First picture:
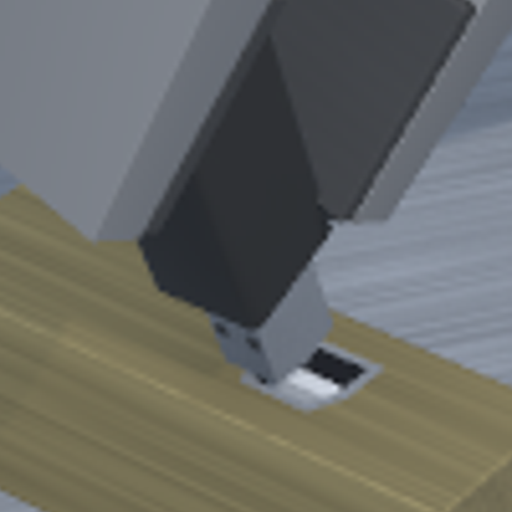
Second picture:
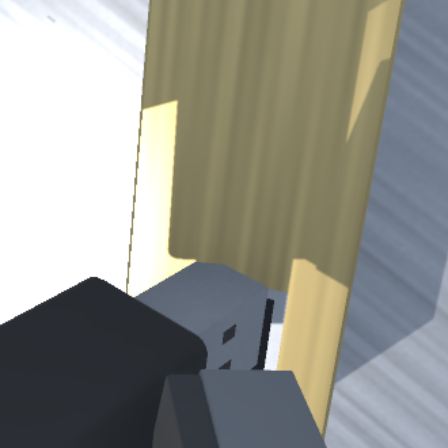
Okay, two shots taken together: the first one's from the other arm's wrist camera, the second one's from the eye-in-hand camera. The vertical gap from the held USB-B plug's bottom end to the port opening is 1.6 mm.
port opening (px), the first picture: (305, 371)
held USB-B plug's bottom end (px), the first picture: (274, 342)
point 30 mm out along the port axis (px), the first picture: (330, 59)
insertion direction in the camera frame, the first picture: [0.02, 0.70, 0.71]
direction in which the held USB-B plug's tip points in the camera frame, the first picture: [0.31, 0.40, 0.86]
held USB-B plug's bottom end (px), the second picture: (227, 305)
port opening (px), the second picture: (226, 326)
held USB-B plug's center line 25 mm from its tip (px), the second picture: (29, 435)
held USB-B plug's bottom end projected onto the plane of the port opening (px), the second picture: (230, 295)
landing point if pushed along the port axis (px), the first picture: (273, 357)
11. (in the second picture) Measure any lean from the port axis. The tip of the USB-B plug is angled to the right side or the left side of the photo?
It is angled to the right side.
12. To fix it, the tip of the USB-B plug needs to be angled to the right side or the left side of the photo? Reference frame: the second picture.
It needs to be angled to the left side.
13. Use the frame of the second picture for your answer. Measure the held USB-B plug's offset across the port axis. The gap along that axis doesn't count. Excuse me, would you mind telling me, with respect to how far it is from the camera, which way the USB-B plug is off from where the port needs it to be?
Too near the camera
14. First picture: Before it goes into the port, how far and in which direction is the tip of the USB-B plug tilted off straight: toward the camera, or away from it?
21° away from the camera
